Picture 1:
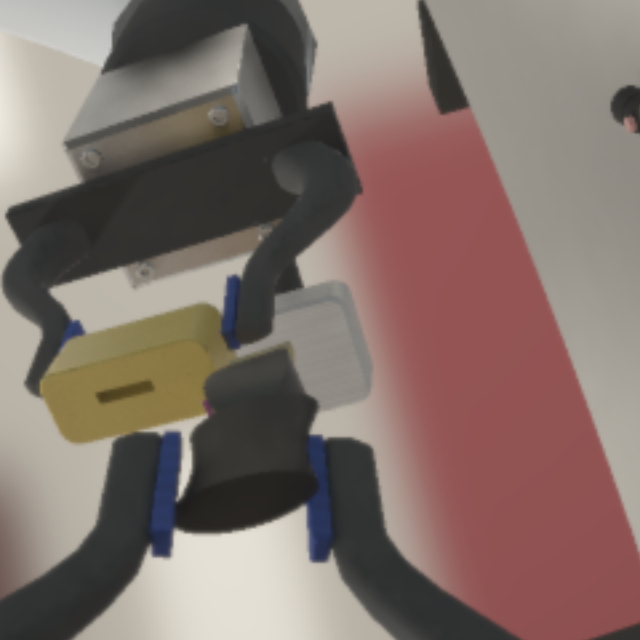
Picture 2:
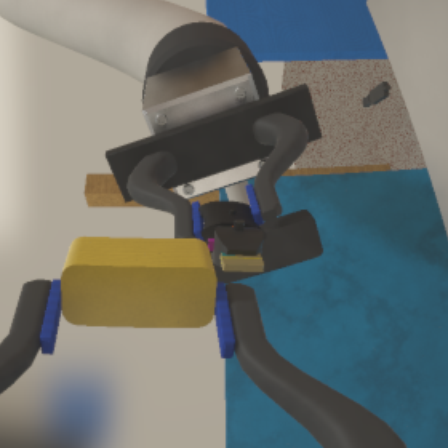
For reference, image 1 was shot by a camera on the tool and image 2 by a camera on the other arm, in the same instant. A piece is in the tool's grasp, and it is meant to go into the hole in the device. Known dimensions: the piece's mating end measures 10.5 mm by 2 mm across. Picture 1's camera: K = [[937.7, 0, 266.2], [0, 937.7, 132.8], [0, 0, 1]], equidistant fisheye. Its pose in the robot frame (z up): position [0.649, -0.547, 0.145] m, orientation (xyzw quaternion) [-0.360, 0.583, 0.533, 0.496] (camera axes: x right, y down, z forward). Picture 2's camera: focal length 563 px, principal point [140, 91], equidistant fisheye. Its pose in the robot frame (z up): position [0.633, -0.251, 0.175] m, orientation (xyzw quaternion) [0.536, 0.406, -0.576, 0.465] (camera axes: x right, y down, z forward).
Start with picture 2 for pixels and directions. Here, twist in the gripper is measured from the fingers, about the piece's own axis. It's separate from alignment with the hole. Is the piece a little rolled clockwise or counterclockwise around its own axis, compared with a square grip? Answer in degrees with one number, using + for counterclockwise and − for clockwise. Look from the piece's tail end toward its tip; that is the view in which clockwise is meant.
24

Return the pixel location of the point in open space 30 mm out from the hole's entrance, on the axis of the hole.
[137, 223]

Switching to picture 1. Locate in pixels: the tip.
[262, 355]

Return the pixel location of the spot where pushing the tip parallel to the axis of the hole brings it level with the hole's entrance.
[265, 339]

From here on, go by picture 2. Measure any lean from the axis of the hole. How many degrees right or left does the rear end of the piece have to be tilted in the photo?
2° left.

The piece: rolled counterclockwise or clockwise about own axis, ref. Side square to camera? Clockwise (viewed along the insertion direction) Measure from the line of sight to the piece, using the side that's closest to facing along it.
Counterclockwise

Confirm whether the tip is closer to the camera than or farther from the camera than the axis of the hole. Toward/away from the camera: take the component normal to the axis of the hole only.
Farther

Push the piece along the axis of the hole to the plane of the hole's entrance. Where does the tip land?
[247, 279]

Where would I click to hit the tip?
[243, 268]

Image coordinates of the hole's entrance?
[135, 268]

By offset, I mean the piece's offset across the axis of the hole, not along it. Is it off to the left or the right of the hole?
right

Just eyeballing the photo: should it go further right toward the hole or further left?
It should go further left.

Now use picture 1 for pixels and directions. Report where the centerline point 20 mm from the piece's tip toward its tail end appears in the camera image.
[254, 414]

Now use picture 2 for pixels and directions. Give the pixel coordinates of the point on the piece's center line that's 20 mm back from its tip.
[235, 238]

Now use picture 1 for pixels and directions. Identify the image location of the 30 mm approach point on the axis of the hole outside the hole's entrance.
[80, 485]

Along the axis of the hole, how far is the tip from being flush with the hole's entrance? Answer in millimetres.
6 mm

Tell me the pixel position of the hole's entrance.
[124, 392]

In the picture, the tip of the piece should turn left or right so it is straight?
right

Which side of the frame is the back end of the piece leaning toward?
Right

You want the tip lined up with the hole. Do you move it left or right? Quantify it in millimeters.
20 mm left

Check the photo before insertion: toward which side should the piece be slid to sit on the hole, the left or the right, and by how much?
The left, 20 mm
